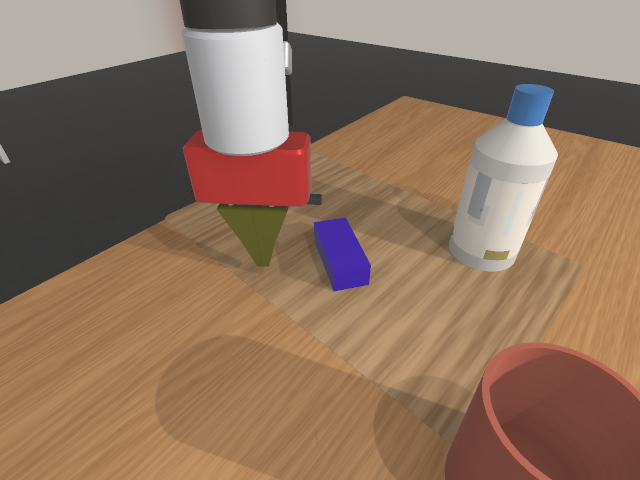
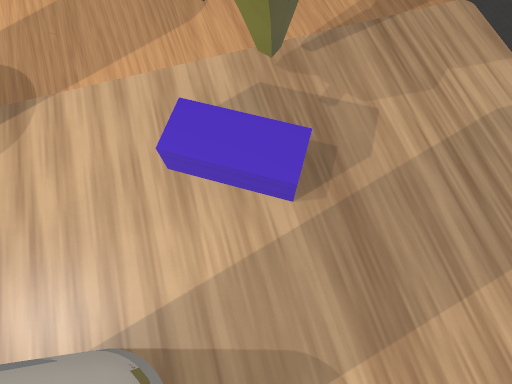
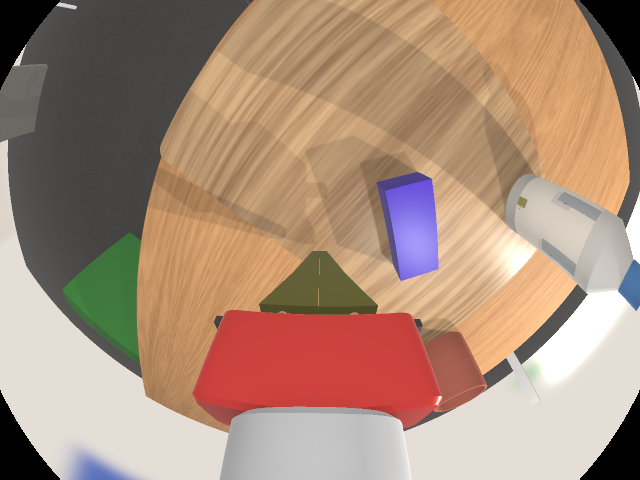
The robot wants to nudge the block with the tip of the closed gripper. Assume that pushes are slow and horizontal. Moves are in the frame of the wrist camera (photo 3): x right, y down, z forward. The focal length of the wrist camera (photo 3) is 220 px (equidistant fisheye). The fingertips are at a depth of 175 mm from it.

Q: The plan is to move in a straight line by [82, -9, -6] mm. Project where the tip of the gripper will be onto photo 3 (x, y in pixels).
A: [418, 244]

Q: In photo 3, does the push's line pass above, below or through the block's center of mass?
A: Below it

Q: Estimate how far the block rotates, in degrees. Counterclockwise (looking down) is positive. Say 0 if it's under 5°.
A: 38

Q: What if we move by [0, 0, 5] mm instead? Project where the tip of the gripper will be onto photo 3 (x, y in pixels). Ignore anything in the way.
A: [319, 255]
